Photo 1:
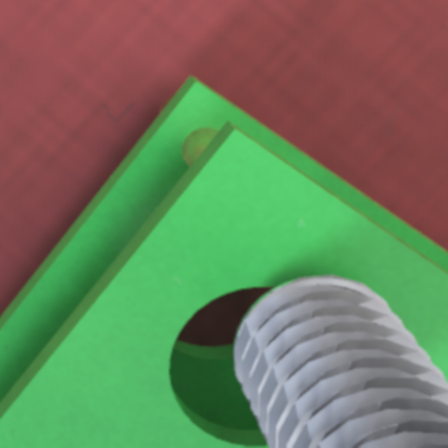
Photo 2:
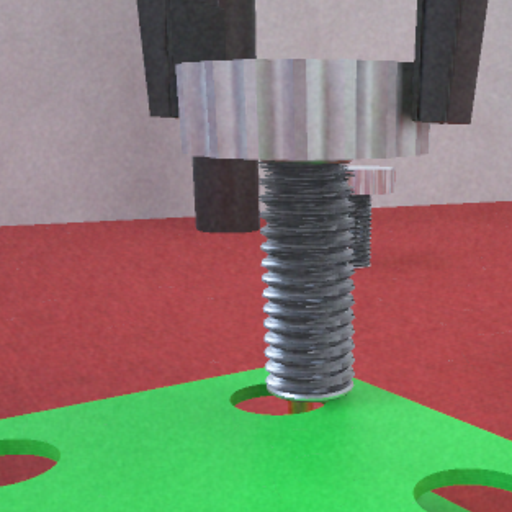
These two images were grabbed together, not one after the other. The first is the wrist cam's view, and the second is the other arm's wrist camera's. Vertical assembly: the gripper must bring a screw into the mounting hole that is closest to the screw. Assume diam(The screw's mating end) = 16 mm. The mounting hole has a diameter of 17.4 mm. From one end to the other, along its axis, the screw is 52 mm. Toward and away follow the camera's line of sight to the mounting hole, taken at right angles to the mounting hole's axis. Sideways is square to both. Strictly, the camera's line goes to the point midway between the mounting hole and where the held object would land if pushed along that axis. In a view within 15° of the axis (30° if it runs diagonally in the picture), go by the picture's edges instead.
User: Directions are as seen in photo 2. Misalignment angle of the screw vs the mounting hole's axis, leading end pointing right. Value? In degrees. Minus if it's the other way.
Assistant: +1
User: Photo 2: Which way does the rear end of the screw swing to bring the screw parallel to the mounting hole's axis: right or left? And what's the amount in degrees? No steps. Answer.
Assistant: 1° right
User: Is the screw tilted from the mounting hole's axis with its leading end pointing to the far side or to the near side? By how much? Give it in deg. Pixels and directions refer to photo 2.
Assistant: 1° to the far side
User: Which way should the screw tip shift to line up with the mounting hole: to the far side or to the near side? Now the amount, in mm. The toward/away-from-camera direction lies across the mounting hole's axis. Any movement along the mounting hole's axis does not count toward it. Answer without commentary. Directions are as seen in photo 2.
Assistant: 1.3 mm to the near side
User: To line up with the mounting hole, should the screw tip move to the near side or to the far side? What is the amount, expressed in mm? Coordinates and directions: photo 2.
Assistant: 1.3 mm to the near side
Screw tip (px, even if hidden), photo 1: x=314, y=346
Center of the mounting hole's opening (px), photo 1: x=259, y=367
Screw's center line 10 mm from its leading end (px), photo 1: x=356, y=414
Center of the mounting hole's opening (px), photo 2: x=279, y=397
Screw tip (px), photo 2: x=310, y=388
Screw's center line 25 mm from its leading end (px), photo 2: x=307, y=244
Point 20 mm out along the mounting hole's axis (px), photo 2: x=277, y=284
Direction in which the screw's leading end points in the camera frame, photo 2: [0.00, 0.93, 0.38]
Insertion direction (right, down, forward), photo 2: [-0.01, 0.93, 0.36]
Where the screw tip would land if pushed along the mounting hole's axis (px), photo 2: x=310, y=395
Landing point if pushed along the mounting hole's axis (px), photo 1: x=310, y=338
